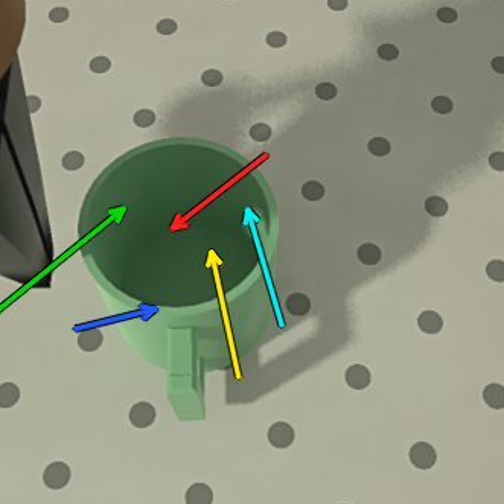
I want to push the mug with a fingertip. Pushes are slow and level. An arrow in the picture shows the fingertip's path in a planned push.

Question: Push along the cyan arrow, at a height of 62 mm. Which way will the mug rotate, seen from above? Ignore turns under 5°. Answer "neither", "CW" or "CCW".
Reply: CCW

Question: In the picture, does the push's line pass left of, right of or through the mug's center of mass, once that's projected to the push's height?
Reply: Right of it

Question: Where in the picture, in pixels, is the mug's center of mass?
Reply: (188, 280)

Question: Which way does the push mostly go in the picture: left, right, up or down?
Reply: up

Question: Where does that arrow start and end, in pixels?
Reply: From (281, 325) to (247, 210)
